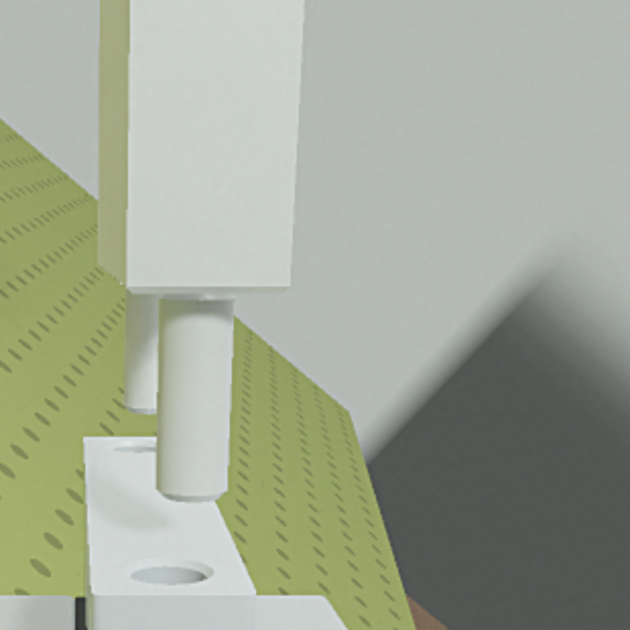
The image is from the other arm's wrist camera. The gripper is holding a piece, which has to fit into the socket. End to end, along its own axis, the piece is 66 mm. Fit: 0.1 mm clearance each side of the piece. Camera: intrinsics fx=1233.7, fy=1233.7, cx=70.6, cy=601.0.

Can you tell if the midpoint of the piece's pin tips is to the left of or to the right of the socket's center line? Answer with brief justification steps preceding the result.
Leading end at [165, 446], socket at [149, 496]
Gap along the axis ≈ 3.4 mm
Pushed straight in, it lands at [164, 485]
Its miss has a component of 14.4 px to the right
Scale that way ≈ 11.74 px/mm
Offset = 14.4 / 11.74 = 1.2 mm
So: right

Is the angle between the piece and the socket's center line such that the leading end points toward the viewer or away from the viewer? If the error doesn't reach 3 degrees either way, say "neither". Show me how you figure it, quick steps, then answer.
If it were straight, the piece would be seen about 79° from end-on
It's seen about 80° from end-on
Its back end leans 80 - 79 = 1° away from the viewer, so its leading end points toward the viewer
So: neither

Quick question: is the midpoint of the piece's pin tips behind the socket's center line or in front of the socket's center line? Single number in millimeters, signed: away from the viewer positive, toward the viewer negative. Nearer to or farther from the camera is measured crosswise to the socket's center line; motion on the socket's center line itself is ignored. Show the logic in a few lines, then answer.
Leading end at [165, 446], socket at [149, 496]
Gap along the axis ≈ 3.4 mm
Pushed straight in, it lands at [164, 485]
Its miss has a component of 11.8 px away from the viewer
Scale that way ≈ 2.72 px/mm
Offset = 11.8 / 2.72 = 4.3 mm
So: 4.3

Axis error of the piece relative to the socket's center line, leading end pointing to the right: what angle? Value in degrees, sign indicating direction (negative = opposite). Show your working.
Leading end at [165, 446]
30 mm back along its center line: [173, 69]
If it were straight, that would be at [174, 67]
The difference has a component of 0.7 px to the left
At about 12.74 px/mm, that's 0.7 / 12.74 = 0.1 mm
Its back end leans asin(0.1 / 30) = 0° that way
So: 0

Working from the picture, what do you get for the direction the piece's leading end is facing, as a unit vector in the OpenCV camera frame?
[0.00, 0.96, 0.29]

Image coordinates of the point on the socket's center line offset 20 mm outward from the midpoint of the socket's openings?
[154, 248]

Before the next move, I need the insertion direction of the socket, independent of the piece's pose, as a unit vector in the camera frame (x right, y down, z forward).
[0.00, 0.95, 0.32]
